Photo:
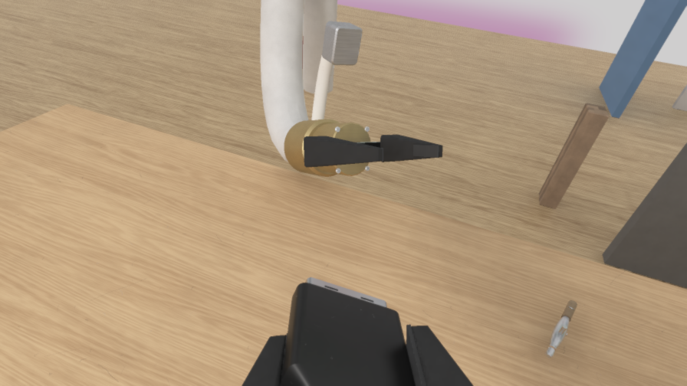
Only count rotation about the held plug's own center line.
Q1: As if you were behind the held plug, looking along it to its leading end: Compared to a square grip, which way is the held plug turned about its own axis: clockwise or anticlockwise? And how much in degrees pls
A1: Clockwise, 27 degrees
